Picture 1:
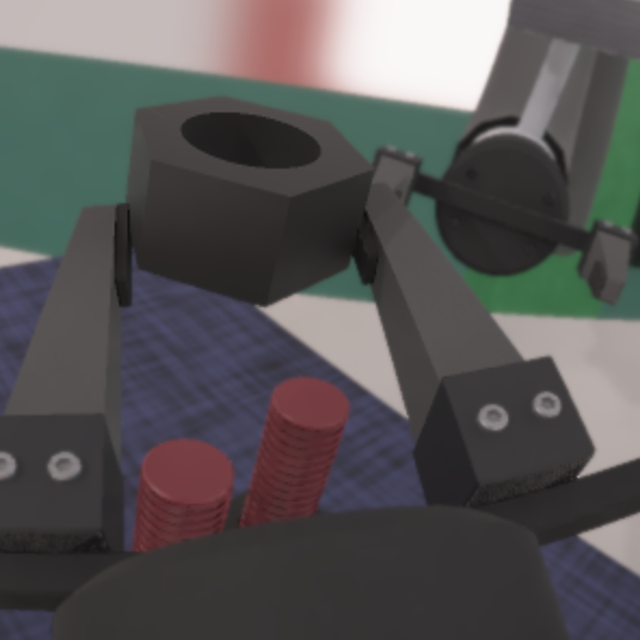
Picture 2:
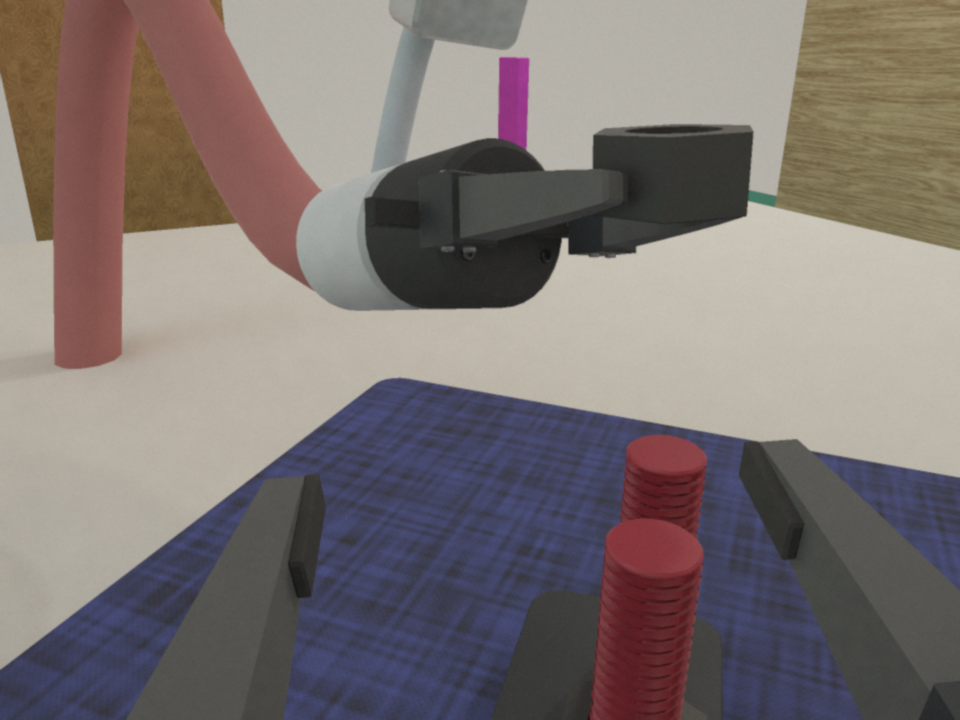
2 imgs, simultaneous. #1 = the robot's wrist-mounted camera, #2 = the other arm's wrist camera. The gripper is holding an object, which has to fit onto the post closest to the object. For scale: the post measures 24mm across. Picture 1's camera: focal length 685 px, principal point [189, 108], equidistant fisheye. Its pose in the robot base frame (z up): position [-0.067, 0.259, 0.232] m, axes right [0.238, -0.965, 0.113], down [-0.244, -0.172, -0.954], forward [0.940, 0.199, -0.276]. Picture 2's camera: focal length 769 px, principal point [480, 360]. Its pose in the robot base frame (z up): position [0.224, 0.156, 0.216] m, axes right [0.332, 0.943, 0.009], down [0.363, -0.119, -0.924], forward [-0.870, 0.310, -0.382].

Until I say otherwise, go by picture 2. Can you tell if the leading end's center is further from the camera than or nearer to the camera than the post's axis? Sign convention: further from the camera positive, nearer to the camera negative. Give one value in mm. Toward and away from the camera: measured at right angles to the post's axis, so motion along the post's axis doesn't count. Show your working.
Picture 2: leading end at [669, 209], post at [666, 452]
Picture 1: leading end at [232, 238], post at [188, 468]
Let g be the gap along the axis, d the offset away from picture 2's camera, and s the offset to the right in picture 2
s ≈ -6.4 mm
In picture 2 it looks 64.5 mm out along the axis: 0.88 g + 0.47 d + 0.01 s = 64.5
In picture 1 it looks 43.1 mm out along the axis: 0.7 g - 0.54 d + 0.48 s = 43.1
Solving: g = 70.3 mm, d = 5.7 mm
Final answer: 5.7
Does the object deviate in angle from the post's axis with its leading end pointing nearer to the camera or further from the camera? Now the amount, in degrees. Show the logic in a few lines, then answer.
If it were straight, the object would be seen about 79° from end-on
It's seen about 80° from end-on
Its tail end leans 80 - 79 = 1° further from the camera, so its leading end points nearer to the camera
Final answer: 1° nearer
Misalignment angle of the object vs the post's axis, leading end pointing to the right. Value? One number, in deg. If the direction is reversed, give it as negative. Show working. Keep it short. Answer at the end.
Leading end at [669, 209]
20 mm back along its center line: [673, 131]
If it were straight, that would be at [677, 131]
The difference has a component of 4.5 px to the left
At about 3.97 px/mm, that's 4.5 / 3.97 = 1.1 mm
Its tail end leans asin(1.1 / 20) = 3° that way, so its leading end points to the right
Final answer: 3
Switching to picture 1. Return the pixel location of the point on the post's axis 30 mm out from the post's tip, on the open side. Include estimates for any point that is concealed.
[203, 378]
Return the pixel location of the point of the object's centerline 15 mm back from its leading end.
[246, 165]
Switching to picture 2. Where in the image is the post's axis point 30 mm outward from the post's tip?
[677, 358]
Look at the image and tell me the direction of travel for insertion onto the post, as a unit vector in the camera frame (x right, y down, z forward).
[-0.01, 0.92, 0.38]
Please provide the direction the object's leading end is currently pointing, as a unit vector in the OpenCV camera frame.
[0.04, 0.94, 0.35]
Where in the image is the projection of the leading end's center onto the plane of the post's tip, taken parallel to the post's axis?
[645, 441]
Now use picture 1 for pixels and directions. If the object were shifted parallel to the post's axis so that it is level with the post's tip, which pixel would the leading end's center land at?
[190, 492]
